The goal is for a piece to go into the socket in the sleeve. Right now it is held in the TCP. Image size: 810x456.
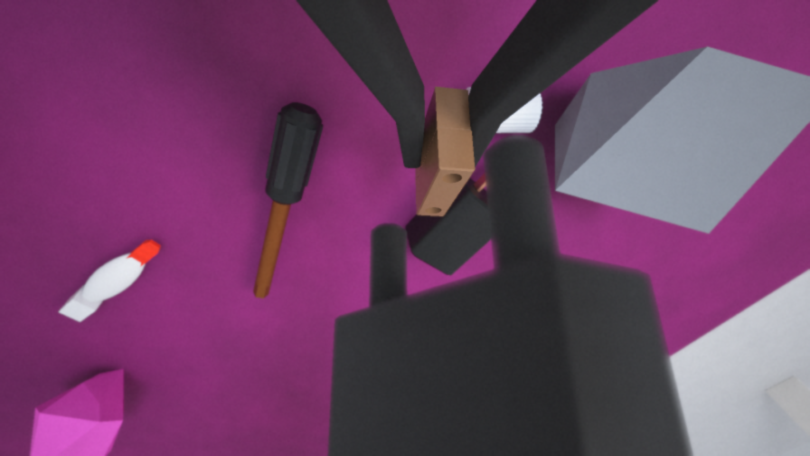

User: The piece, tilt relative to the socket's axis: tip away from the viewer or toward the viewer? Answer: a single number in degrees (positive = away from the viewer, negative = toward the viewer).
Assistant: 0

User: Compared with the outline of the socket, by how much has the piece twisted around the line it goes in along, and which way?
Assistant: Clockwise, 21°.

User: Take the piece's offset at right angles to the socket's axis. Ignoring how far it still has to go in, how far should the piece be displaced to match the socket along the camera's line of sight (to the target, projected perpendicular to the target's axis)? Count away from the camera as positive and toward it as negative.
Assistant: +57.4 mm

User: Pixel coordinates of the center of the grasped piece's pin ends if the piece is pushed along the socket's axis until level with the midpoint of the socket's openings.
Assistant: x=427, y=1

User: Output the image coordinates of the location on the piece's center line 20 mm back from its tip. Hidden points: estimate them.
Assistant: x=445, y=417

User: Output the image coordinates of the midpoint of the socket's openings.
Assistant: x=441, y=196

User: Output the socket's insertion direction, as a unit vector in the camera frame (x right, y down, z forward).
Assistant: [-0.01, -0.94, 0.33]

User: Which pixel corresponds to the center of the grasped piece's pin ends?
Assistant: x=436, y=196

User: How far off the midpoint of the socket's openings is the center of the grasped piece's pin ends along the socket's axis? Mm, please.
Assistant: 27.0 mm
